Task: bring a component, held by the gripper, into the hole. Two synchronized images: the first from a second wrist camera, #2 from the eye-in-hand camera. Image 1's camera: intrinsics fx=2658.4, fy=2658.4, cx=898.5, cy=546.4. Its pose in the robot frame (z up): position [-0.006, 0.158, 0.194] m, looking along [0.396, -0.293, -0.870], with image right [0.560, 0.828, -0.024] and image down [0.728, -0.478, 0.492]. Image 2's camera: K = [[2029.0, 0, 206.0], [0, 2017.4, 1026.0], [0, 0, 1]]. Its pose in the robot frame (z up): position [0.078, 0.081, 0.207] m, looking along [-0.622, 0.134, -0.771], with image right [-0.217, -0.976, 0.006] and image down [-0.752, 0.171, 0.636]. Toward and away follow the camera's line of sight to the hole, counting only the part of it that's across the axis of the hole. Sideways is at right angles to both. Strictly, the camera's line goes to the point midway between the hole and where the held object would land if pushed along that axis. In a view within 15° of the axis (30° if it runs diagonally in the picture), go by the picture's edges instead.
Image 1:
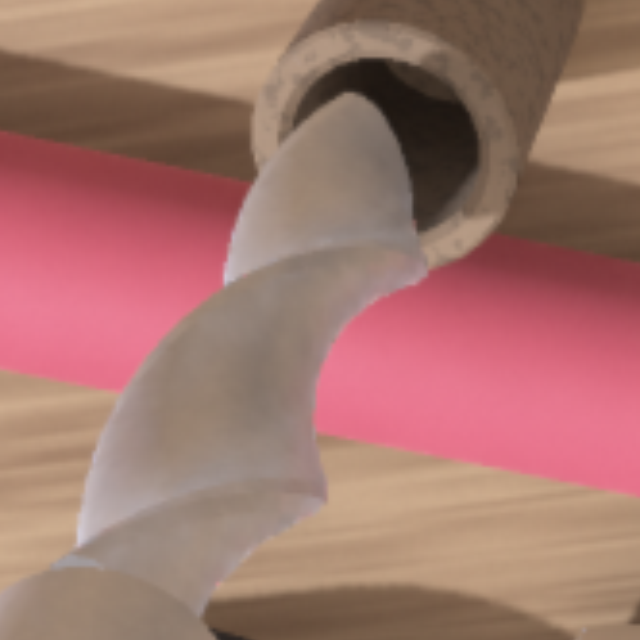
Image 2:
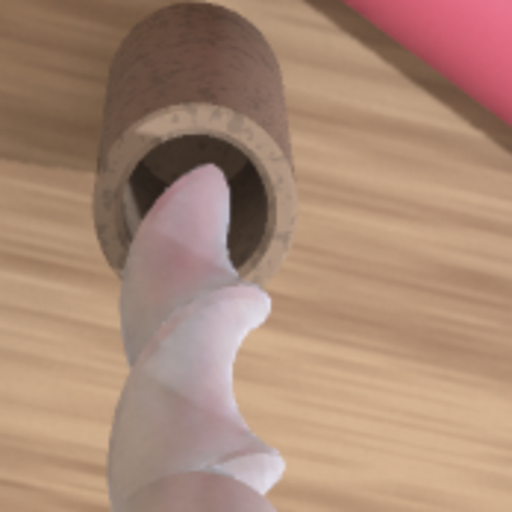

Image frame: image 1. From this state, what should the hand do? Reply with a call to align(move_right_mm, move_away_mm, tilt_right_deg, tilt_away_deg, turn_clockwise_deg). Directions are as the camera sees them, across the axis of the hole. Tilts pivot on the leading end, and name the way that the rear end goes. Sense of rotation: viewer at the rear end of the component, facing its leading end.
align(0.1, 0.1, 0, 0, 0)
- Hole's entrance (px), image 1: (384, 152)
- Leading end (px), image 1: (368, 178)
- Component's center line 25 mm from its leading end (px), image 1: (277, 350)
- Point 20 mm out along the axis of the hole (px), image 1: (317, 278)
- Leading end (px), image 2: (195, 234)
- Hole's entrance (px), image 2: (195, 213)
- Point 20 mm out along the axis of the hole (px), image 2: (195, 298)
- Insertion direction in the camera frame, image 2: [-0.01, -0.64, 0.77]
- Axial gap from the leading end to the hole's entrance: 4.9 mm
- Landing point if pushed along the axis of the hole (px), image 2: (195, 214)
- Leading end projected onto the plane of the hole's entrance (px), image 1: (383, 149)
